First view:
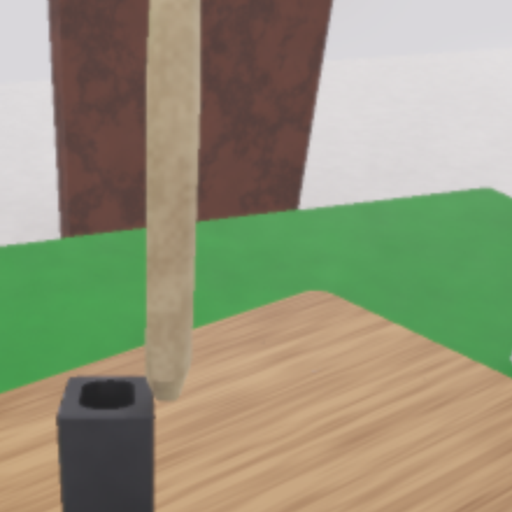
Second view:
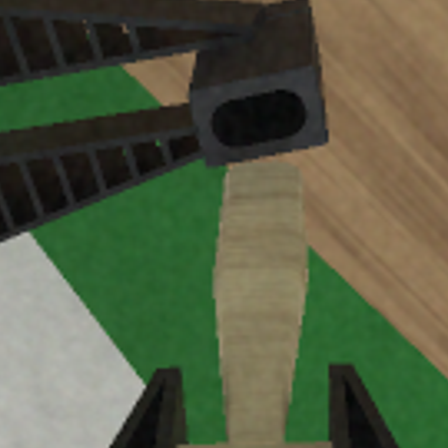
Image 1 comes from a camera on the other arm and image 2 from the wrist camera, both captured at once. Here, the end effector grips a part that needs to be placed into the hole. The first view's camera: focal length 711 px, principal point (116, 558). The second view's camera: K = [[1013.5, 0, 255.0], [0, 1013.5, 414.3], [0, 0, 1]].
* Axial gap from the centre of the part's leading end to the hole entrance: 0.2 mm
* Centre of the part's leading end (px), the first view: (168, 394)
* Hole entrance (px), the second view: (258, 119)
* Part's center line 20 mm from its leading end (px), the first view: (171, 261)
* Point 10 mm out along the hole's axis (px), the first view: (106, 330)
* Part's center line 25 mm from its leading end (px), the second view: (262, 230)
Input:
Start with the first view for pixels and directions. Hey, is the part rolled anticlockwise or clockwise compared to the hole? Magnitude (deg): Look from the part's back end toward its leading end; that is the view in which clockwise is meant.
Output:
10° clockwise
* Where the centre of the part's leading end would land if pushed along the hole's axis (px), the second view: (264, 170)
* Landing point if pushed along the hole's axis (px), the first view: (168, 395)
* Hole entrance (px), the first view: (107, 393)
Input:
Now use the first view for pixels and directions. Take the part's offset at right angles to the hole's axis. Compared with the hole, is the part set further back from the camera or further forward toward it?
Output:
Further forward
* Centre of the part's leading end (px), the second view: (264, 171)
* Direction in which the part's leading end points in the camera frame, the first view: [0.02, 0.88, 0.48]
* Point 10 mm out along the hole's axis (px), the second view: (257, 139)
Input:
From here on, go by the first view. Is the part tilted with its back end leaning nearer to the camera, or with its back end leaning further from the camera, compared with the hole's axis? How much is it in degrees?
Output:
0°
